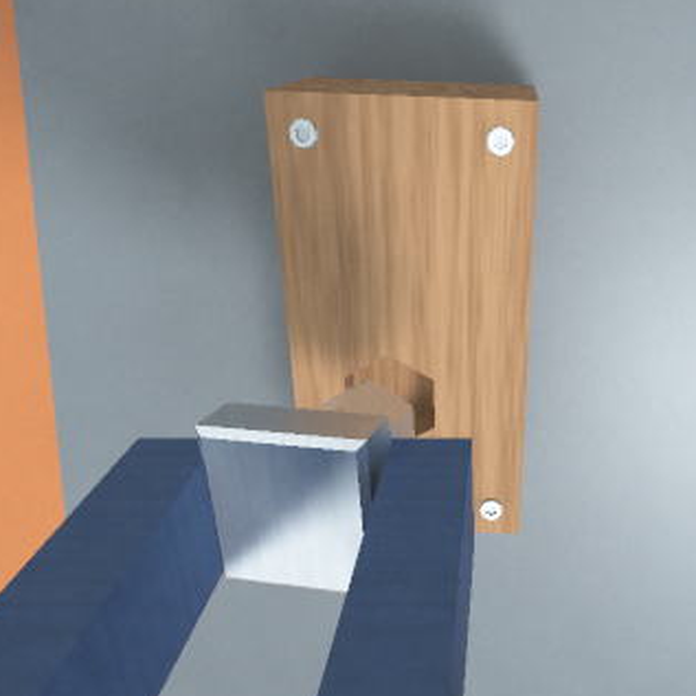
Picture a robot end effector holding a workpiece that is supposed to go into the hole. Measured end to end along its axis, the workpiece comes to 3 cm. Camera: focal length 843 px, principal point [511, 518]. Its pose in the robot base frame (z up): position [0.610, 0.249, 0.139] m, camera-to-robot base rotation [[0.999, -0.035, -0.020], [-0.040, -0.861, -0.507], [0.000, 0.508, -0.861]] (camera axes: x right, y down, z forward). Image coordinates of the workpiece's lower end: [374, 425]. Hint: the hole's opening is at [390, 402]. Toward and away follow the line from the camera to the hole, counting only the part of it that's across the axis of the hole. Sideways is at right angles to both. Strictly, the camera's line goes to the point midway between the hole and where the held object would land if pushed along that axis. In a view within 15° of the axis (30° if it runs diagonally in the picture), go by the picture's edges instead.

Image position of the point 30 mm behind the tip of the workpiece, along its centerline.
[286, 517]

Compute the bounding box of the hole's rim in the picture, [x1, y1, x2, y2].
[345, 357, 434, 446]

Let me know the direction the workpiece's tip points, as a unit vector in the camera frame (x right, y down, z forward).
[0.21, -0.47, 0.86]

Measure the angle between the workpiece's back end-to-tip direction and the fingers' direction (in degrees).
12.2°

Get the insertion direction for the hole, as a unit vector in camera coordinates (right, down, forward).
[0.00, -0.51, 0.86]

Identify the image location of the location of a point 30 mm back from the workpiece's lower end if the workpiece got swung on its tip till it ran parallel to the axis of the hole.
[338, 528]

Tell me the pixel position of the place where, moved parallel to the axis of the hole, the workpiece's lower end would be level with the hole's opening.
[390, 377]

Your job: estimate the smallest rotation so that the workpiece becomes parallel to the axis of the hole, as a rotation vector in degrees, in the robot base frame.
[3, 12, 0]

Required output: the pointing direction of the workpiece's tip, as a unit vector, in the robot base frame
[0.21, -0.04, -0.98]

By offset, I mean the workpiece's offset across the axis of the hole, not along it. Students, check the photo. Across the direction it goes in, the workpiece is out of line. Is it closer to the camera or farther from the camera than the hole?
Closer

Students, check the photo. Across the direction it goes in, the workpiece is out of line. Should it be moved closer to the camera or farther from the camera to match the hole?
Farther

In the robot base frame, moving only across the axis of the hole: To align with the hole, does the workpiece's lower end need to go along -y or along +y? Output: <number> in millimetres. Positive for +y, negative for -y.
-5

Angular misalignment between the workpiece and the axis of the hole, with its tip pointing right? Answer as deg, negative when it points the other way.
+12.0

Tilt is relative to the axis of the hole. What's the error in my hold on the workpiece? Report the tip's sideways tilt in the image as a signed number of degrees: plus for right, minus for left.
12.0°

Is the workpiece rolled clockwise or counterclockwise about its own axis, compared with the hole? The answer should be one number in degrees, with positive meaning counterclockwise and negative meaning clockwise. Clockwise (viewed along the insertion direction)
+2.0

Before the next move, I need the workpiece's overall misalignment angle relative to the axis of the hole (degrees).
12.2°
